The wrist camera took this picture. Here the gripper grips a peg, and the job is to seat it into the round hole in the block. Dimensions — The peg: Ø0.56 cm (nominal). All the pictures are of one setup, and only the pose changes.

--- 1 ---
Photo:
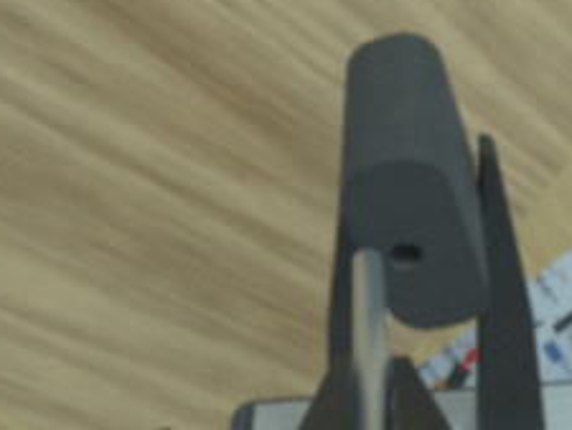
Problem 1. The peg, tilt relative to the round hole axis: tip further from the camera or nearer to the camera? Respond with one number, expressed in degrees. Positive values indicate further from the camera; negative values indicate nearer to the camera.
+14
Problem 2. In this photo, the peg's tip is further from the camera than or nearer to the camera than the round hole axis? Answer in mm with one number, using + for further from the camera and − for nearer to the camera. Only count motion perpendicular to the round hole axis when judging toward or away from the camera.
-2
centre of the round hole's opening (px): (406, 256)
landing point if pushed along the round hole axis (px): (368, 248)
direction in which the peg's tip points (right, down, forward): [0.01, -0.51, 0.86]

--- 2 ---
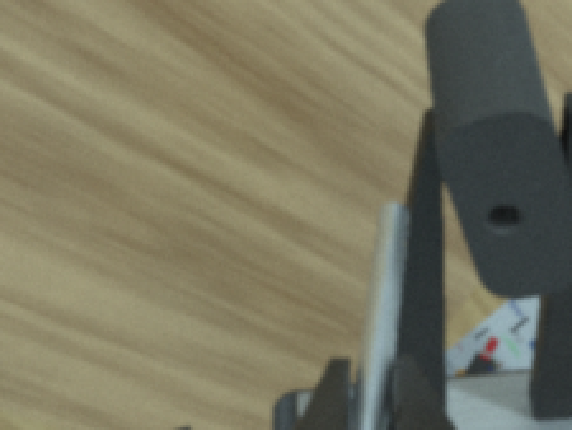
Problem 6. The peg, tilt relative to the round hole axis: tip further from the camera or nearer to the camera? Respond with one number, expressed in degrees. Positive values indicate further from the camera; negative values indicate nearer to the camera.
-6
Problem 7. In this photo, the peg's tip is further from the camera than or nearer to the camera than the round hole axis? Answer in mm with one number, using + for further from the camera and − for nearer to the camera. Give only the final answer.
-5
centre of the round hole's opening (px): (504, 219)
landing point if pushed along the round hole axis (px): (393, 210)
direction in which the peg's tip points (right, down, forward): [0.13, -0.78, 0.61]

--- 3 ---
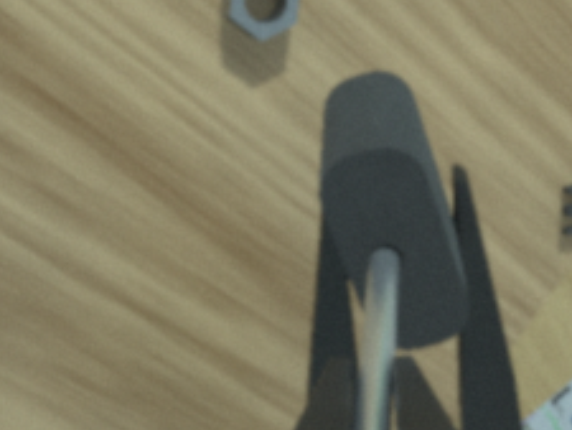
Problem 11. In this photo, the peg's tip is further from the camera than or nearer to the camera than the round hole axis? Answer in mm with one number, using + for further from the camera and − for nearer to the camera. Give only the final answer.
-3
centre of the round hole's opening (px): (385, 260)
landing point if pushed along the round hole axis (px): (383, 248)
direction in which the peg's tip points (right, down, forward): [0.08, -0.52, 0.85]

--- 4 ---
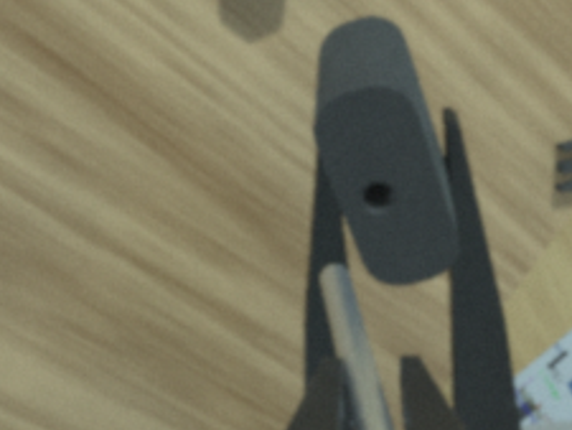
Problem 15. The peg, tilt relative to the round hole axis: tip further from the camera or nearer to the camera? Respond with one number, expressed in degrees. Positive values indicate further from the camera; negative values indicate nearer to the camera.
+7
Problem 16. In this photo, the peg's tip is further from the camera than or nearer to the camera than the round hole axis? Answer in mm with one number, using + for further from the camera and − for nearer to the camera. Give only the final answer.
+7
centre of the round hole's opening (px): (378, 197)
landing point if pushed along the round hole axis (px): (336, 230)
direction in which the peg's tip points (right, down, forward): [-0.11, -0.43, 0.90]

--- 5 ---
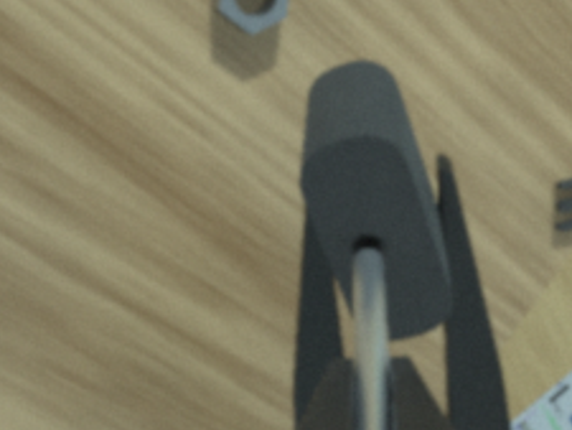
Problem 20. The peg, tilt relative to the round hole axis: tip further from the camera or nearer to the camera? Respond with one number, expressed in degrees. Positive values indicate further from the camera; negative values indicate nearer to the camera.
0
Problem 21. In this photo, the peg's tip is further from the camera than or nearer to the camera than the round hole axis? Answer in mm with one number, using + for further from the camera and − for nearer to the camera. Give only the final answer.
0
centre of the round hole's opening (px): (367, 250)
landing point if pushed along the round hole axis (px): (367, 250)
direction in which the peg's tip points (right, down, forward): [0.01, -0.51, 0.86]

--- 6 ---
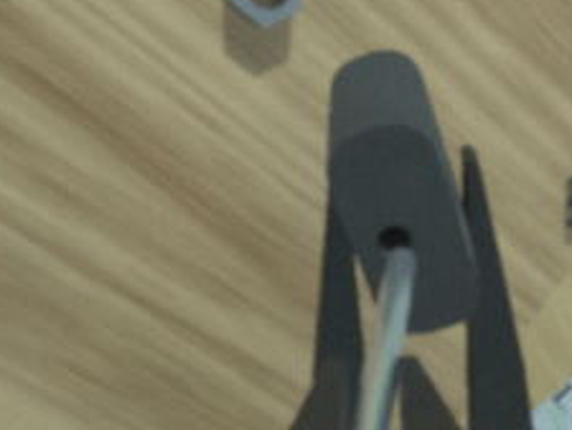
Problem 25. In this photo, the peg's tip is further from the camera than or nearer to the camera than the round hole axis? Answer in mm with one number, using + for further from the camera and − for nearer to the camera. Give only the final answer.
+3
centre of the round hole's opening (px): (394, 241)
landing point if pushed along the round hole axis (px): (400, 253)
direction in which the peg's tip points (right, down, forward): [0.15, -0.51, 0.84]

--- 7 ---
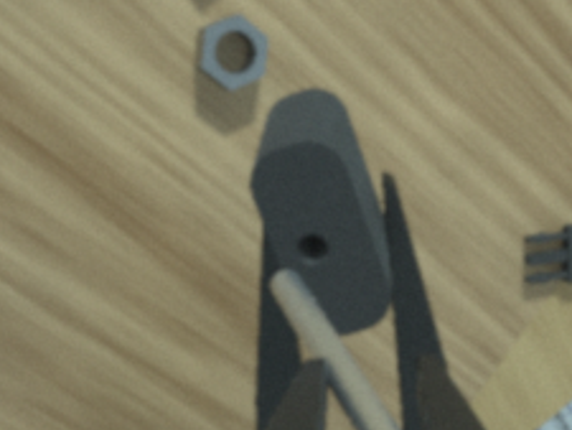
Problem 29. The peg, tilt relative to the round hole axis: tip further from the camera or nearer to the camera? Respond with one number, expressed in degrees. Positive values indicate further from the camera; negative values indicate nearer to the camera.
+3
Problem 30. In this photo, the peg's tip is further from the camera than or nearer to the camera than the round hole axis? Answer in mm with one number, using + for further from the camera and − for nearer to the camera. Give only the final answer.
-3
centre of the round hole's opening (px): (312, 249)
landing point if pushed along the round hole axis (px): (292, 233)
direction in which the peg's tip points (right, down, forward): [-0.30, -0.40, 0.87]

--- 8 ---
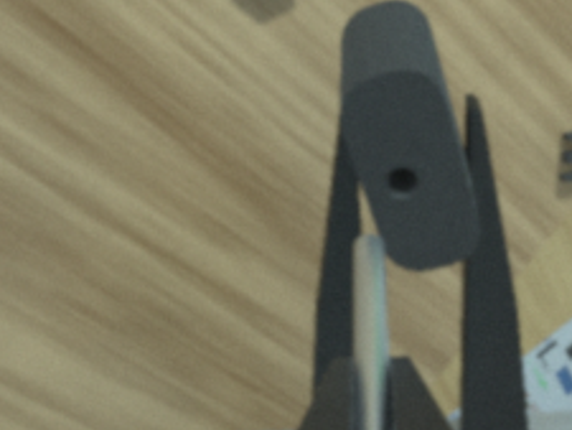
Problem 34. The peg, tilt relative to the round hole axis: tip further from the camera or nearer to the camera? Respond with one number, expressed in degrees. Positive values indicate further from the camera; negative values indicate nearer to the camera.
-3
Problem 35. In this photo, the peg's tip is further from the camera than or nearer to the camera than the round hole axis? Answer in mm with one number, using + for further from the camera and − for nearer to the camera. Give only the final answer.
+3
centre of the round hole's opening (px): (401, 182)
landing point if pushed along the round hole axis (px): (368, 196)
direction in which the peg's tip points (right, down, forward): [0.02, -0.60, 0.80]
